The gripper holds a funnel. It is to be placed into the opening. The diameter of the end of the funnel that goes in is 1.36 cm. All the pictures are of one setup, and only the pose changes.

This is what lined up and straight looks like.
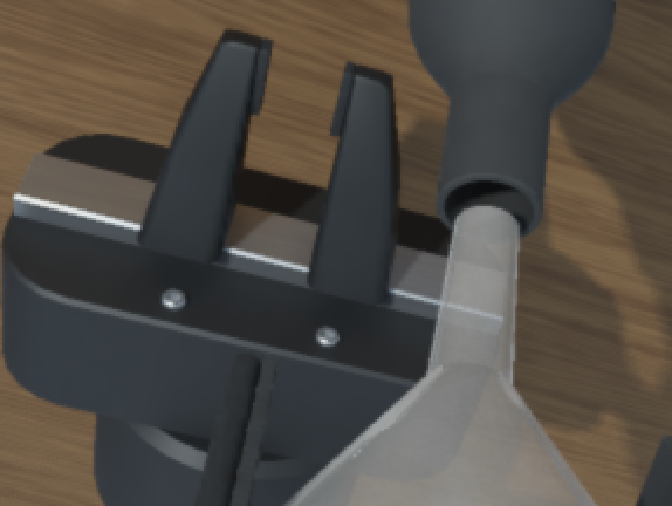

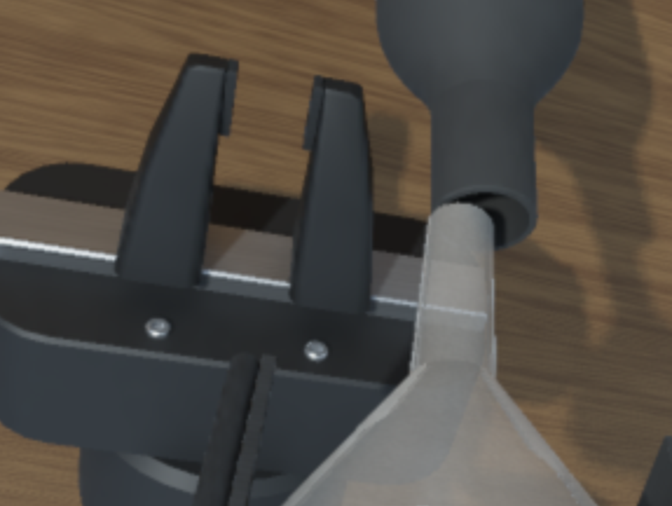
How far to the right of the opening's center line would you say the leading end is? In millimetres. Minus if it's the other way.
-4.1
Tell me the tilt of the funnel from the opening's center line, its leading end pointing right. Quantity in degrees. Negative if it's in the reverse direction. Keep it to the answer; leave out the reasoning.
2.7
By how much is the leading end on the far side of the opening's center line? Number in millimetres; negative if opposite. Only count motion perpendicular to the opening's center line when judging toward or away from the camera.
-1.1

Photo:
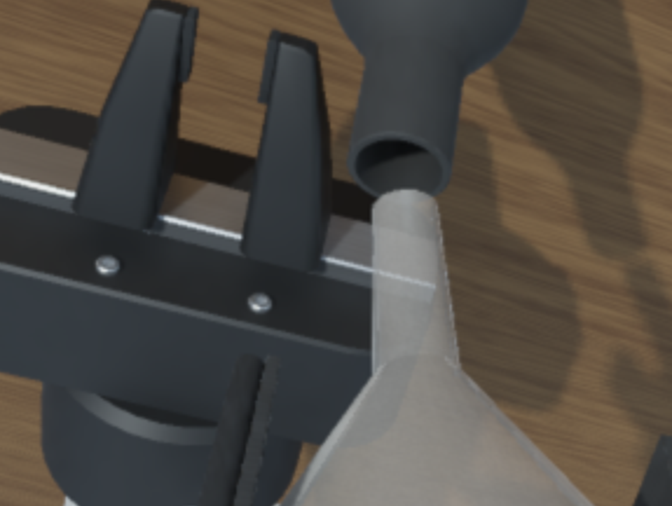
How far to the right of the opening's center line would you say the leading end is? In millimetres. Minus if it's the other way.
2.1
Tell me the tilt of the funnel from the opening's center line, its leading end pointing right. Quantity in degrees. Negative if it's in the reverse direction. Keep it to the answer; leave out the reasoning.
-10.5
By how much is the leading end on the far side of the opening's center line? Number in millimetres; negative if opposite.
-4.6

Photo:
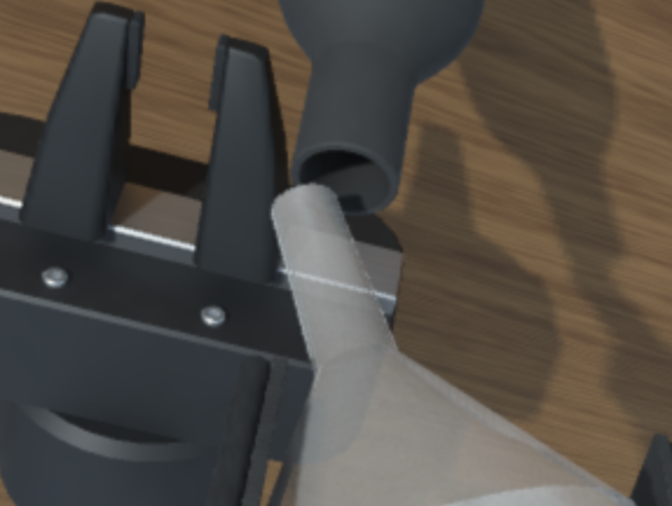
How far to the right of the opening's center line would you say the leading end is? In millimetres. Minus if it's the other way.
-5.9
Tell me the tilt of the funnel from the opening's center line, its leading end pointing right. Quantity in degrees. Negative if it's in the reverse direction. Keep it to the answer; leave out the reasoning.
-24.4

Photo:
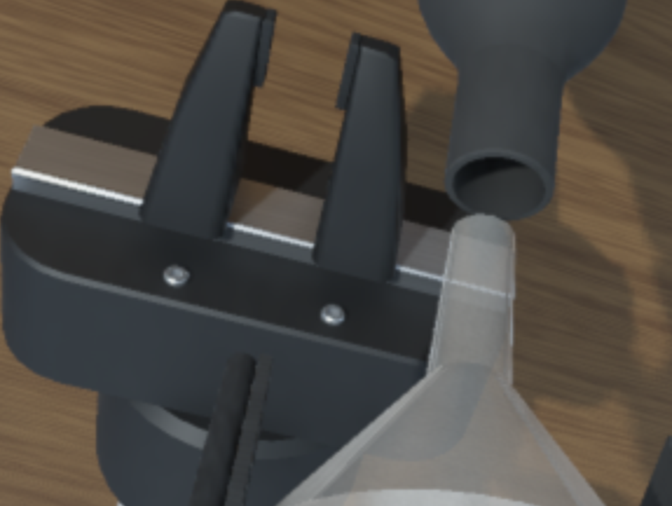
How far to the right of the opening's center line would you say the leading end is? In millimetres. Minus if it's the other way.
-1.7
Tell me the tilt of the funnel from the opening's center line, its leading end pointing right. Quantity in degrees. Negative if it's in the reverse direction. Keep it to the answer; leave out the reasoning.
-0.8
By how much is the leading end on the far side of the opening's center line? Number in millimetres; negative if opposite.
9.5

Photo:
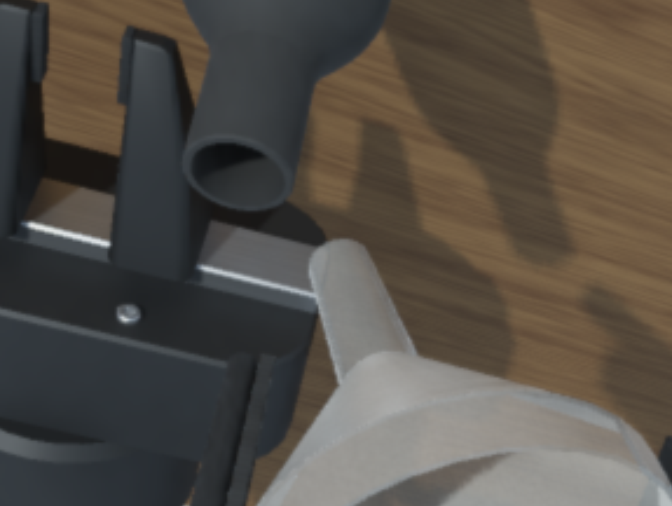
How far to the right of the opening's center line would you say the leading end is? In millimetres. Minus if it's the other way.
19.6
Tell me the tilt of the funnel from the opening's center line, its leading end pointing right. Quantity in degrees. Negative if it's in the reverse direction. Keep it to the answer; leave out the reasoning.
-17.6
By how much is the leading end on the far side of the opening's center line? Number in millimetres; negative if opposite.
14.2
